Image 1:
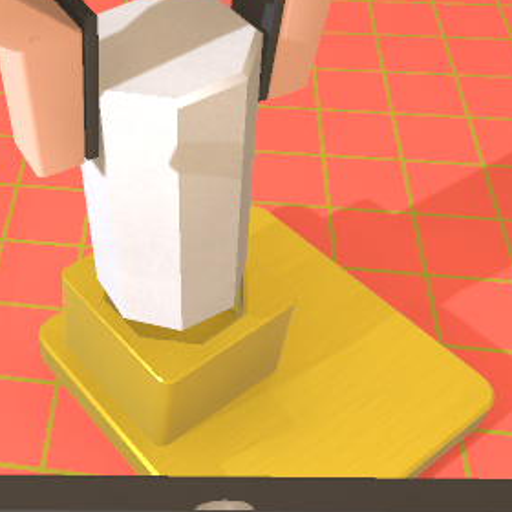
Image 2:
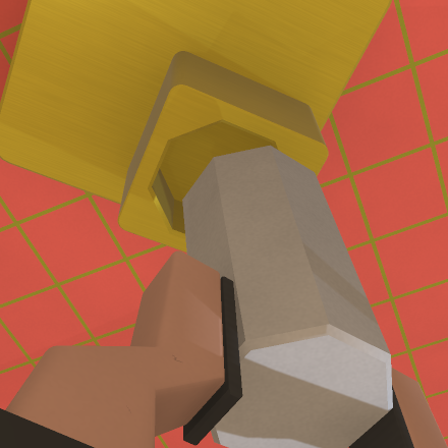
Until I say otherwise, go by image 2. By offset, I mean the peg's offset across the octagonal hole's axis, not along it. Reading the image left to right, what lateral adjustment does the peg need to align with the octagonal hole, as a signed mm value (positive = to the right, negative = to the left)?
-8 mm
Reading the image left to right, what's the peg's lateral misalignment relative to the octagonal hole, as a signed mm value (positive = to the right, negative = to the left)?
+8 mm
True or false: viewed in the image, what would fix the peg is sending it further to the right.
False
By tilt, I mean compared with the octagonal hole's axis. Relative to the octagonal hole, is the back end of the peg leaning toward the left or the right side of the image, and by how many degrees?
Toward the right side, 3 degrees
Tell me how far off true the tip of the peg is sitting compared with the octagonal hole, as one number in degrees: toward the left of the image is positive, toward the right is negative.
3°
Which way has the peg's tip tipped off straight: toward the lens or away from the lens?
Toward the lens, by 4°.
